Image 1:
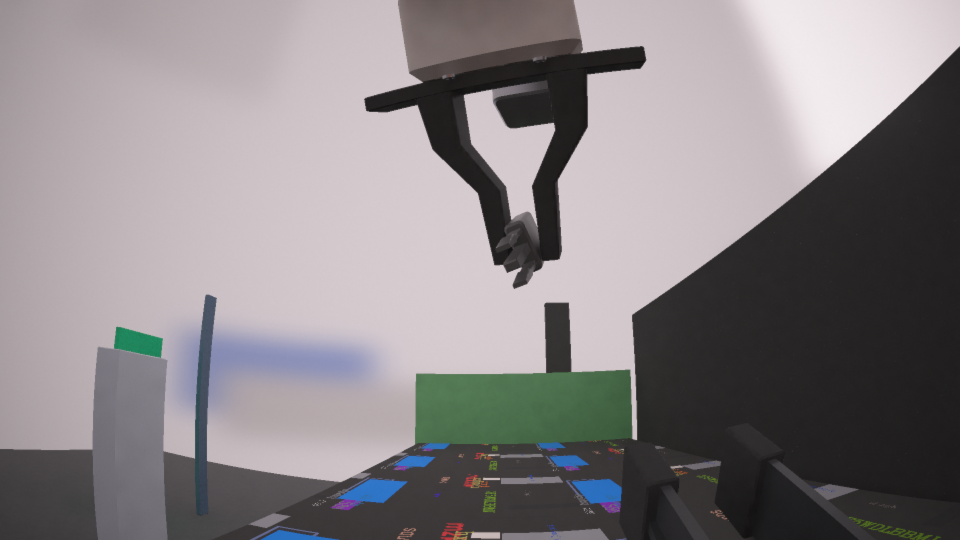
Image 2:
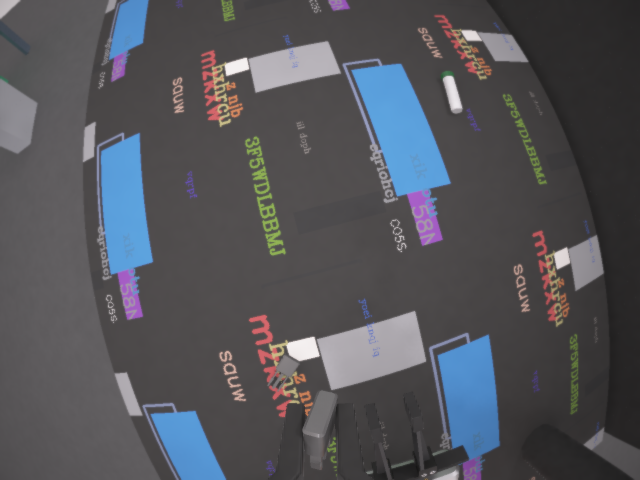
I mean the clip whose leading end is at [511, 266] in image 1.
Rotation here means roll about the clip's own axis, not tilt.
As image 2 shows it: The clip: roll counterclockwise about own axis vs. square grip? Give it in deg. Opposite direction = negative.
-17

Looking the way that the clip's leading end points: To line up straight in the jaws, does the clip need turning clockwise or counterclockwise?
counterclockwise

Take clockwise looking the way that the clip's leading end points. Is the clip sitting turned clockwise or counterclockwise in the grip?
clockwise
